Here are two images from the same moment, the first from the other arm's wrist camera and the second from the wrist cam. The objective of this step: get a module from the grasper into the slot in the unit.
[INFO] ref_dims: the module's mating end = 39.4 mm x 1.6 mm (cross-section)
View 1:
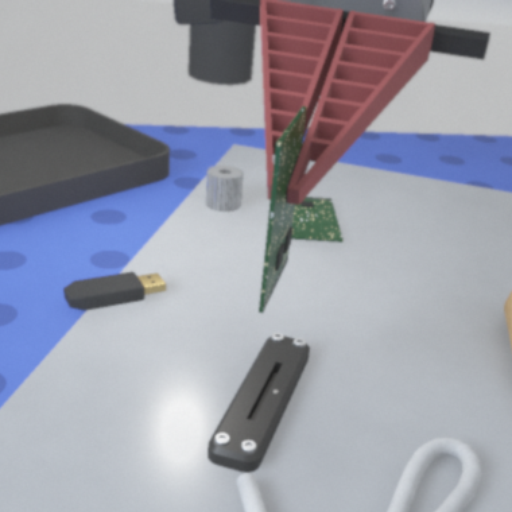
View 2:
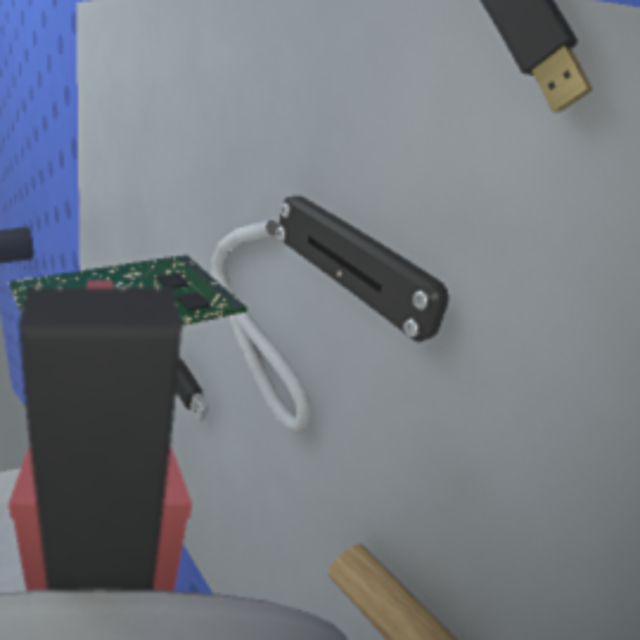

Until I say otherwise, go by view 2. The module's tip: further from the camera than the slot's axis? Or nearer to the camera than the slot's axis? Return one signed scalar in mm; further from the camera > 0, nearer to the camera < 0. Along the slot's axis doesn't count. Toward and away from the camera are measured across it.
3.3
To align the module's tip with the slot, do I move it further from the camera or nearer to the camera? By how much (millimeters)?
3.3 mm nearer
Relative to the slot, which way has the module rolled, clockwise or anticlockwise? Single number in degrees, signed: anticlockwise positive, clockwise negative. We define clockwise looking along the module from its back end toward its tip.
3
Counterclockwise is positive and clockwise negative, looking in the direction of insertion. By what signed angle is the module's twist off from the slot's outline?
+3°
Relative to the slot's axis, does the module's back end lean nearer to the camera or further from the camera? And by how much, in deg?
1 degree further
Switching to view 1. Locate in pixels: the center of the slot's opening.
(265, 389)
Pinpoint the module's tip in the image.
(273, 285)
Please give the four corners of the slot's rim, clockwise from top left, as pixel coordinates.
(275, 361), (282, 363), (253, 420), (246, 418)
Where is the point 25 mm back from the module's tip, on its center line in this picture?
(281, 224)
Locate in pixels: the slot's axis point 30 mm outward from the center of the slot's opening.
(272, 328)
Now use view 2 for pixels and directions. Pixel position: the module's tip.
(214, 280)
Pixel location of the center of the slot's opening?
(342, 262)
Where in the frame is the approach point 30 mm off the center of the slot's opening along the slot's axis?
(276, 276)
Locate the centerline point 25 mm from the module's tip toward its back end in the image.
(141, 293)
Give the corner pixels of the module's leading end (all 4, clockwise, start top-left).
(187, 254), (247, 307), (247, 311), (186, 258)
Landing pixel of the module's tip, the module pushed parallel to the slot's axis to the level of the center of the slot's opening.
(335, 257)
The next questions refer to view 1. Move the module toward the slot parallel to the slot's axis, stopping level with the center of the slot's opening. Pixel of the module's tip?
(262, 395)
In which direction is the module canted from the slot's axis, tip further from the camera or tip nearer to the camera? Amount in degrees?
1 degree further
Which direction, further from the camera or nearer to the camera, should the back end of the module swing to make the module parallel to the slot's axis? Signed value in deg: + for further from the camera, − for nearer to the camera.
1
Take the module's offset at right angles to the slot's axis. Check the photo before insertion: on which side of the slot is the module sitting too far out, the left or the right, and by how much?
The left, 1.0 mm
